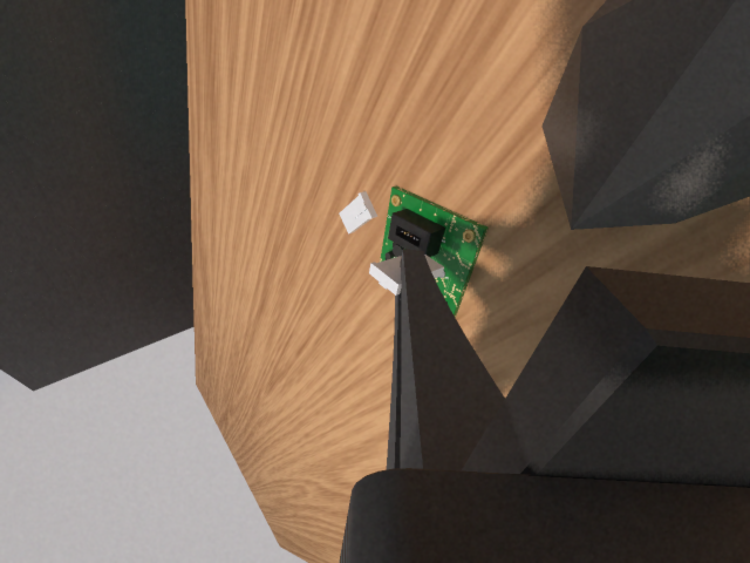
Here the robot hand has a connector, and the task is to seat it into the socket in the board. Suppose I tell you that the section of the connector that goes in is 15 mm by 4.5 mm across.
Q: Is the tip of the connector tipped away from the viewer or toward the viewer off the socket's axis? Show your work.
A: If it were straight, the connector would be seen about 41° from end-on
It's seen about 44° from end-on
Its tail end leans 44 - 41 = 3° away from the viewer, so its tip points toward the viewer
Final answer: toward

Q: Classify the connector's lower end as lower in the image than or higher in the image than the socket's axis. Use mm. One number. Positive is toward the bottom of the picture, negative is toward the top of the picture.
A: 15.5

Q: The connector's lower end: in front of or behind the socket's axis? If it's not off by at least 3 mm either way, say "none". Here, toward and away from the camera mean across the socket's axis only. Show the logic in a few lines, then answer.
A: Tip at (430, 262), socket at (407, 236)
Gap along the axis ≈ 11.1 mm
Pushed straight in, it lands at (445, 255)
Its miss has a component of 26.8 px toward the viewer
Scale that way ≈ 1.61 px/mm
Offset = 26.8 / 1.61 = 16.6 mm
Final answer: in front

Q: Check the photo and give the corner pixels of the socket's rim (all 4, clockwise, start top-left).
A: (396, 225), (421, 238), (418, 247), (395, 234)

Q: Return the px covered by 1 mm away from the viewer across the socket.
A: 1.5

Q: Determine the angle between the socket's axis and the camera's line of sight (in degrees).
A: 43°
